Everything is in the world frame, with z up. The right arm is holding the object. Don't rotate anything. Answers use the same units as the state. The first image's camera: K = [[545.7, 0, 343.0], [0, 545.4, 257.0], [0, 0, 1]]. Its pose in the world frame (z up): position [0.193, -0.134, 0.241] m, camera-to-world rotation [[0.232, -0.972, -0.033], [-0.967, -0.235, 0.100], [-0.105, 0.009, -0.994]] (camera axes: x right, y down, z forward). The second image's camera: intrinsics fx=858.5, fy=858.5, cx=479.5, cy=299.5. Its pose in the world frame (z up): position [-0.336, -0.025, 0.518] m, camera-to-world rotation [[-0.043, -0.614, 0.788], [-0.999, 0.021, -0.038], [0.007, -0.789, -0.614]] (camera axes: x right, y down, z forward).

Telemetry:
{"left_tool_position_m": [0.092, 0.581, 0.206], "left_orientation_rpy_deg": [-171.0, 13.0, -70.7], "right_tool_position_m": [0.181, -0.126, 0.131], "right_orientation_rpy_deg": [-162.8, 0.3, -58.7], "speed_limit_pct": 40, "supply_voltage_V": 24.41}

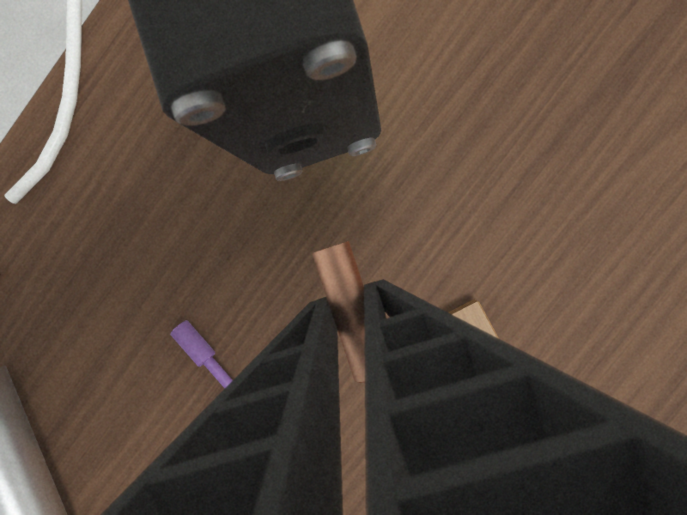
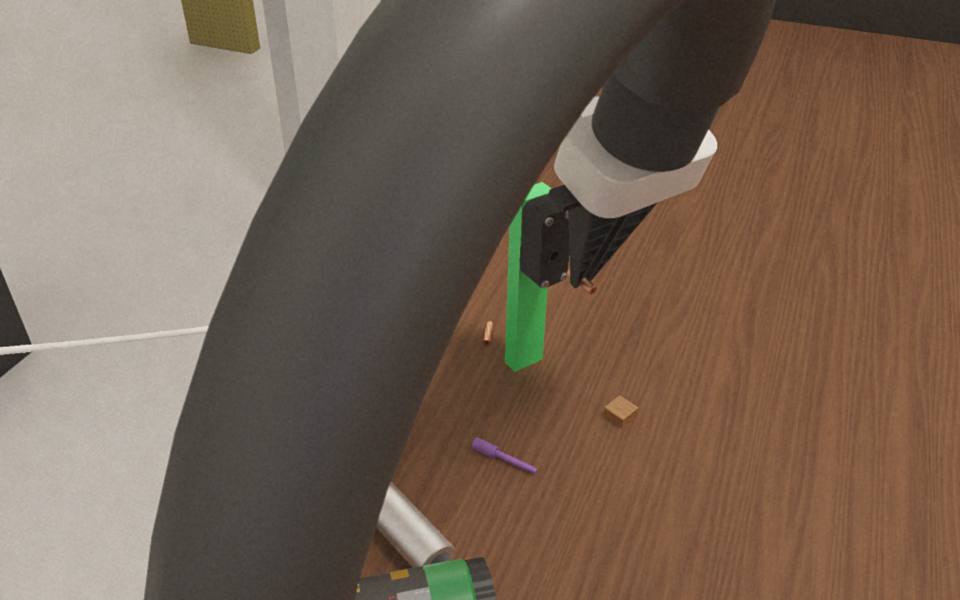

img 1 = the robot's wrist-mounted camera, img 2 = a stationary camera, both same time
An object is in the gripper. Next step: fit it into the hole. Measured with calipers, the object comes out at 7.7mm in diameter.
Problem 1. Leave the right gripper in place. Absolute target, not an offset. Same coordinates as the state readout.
[0.181, -0.126, 0.131]
